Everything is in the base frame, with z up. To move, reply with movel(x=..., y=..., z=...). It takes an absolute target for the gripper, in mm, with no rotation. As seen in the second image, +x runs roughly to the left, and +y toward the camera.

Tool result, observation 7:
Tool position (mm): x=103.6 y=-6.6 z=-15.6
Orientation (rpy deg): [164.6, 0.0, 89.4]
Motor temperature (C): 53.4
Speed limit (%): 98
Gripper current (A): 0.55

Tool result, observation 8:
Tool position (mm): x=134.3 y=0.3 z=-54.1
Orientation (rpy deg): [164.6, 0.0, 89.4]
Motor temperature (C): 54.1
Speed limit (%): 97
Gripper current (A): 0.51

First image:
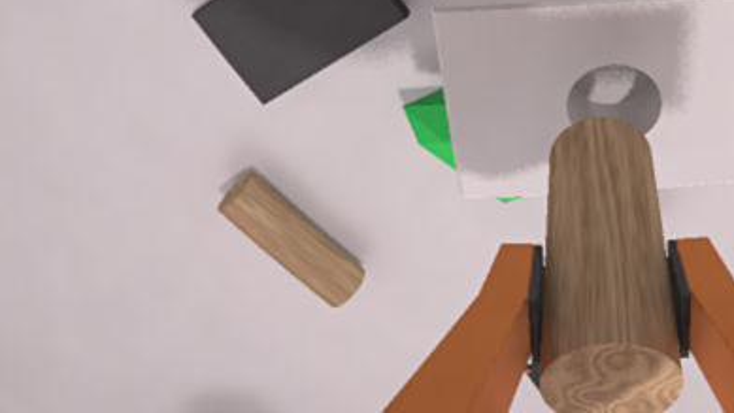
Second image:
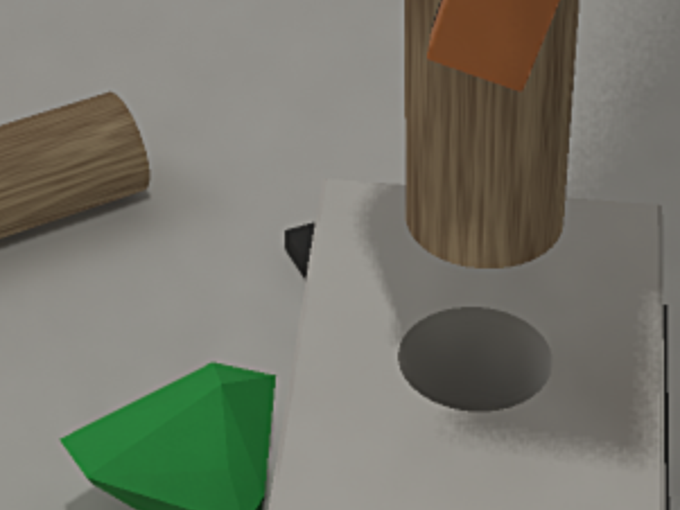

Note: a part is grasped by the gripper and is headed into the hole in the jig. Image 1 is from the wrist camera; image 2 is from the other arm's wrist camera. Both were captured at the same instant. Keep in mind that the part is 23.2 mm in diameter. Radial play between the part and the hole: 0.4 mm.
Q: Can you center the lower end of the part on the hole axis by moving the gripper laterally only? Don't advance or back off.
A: movel(x=134.5, y=4.4, z=-54.1)
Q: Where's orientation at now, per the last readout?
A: [164.6, 0.0, 89.4]
